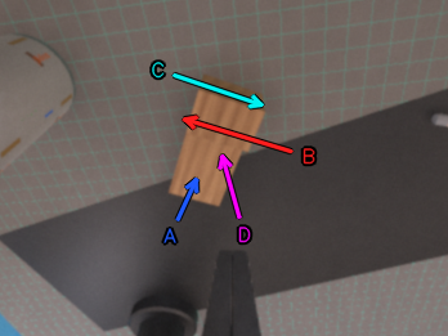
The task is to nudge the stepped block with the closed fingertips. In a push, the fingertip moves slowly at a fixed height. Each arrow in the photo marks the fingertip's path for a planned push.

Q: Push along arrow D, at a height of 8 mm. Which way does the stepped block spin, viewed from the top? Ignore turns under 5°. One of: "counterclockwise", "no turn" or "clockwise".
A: clockwise
